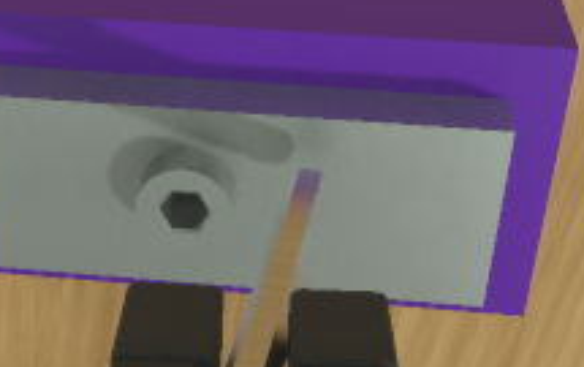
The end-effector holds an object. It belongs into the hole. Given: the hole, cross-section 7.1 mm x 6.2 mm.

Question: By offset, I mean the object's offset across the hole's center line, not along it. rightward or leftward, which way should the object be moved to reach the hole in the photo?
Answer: leftward

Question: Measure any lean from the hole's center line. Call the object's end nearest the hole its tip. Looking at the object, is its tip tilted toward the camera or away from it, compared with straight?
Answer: away

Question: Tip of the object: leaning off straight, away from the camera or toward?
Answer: Away

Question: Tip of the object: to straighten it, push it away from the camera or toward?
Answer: Toward

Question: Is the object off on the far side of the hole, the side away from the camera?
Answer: No

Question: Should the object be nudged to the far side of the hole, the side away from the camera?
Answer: Yes

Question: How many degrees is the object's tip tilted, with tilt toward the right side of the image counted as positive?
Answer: 7°

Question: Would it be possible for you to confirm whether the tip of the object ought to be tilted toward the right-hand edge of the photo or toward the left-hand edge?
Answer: It ought to be tilted toward the left-hand edge.
